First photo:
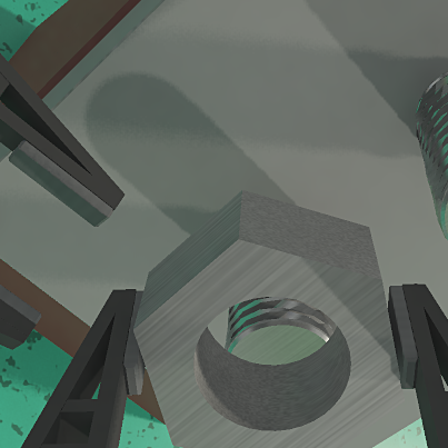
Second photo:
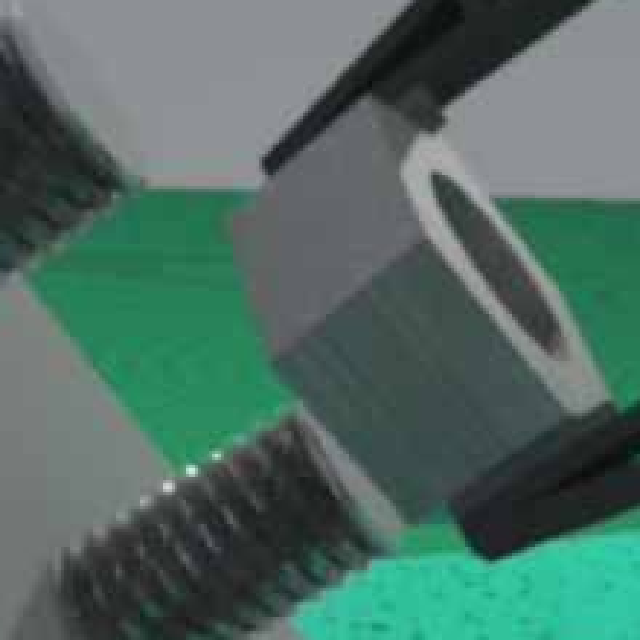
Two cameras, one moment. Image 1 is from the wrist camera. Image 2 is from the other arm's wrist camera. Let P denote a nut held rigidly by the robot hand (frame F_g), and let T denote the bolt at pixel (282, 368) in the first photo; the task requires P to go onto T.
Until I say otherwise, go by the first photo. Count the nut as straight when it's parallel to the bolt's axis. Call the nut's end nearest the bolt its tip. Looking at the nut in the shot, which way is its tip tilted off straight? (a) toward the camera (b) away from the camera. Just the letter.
b
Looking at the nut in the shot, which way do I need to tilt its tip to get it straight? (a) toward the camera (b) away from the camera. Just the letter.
a
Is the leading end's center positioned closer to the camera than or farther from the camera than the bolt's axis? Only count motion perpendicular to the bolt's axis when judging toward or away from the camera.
closer
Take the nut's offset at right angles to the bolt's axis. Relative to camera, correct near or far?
Far
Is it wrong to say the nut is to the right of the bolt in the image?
Yes
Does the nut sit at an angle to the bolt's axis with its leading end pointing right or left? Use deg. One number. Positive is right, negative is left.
-1
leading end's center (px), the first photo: (272,305)
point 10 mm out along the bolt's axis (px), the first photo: (282,402)
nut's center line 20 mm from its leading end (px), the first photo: (272,365)
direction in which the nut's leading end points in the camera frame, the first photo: [-0.02, -0.47, 0.88]
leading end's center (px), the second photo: (357,379)
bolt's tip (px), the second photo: (356,469)
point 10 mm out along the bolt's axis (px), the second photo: (421,428)
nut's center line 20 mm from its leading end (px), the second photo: (499,269)
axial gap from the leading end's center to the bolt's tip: 10.1 mm
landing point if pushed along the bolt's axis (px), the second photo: (283,427)
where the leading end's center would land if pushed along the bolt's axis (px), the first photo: (272,272)
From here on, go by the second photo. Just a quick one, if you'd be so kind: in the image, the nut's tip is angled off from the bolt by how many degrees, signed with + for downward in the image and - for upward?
+5°
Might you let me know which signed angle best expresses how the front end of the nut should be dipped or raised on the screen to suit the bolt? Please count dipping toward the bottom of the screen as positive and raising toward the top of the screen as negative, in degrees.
-5°
